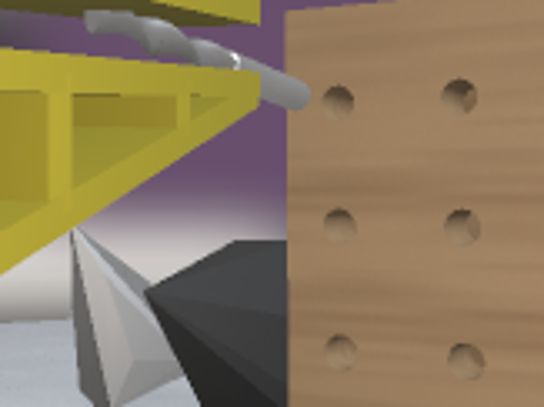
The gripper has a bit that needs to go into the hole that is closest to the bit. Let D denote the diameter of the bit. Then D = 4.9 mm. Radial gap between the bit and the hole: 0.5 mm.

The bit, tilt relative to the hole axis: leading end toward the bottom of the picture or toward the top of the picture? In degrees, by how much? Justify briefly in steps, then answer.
Leading end at (297, 96)
50 mm back along its center line: (117, 22)
If it were straight, that would be at (126, 60)
The difference has a component of 35.3 px toward the top of the picture
At about 8.5 px/mm, that's 35.3 / 8.5 = 4.2 mm
Its back end leans asin(4.2 / 50) = 5° that way, so its leading end points toward the bottom of the picture
Final answer: 5° down

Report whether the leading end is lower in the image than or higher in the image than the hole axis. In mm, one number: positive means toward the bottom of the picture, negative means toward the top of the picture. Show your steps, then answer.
Leading end at (297, 96), hole at (337, 103)
Gap along the axis ≈ 14.7 mm
Pushed straight in, it lands at (332, 103)
Its miss has a component of 1.7 px toward the bottom of the picture
Scale that way ≈ 5.86 px/mm
Offset = 1.7 / 5.86 = 0.3 mm
Final answer: 0.3

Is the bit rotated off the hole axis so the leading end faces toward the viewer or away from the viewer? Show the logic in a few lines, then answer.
Leading end at (297, 96)
50 mm back along its center line: (117, 22)
If it were straight, that would be at (126, 60)
The difference has a component of 18.4 px away from the viewer
At about 7.08 px/mm, that's 18.4 / 7.08 = 2.6 mm
Its back end leans asin(2.6 / 50) = 3° that way, so its leading end points toward the viewer
Final answer: toward

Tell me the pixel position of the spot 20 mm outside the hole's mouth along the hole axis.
(289, 92)

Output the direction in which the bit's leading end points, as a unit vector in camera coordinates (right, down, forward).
[0.50, 0.18, 0.85]
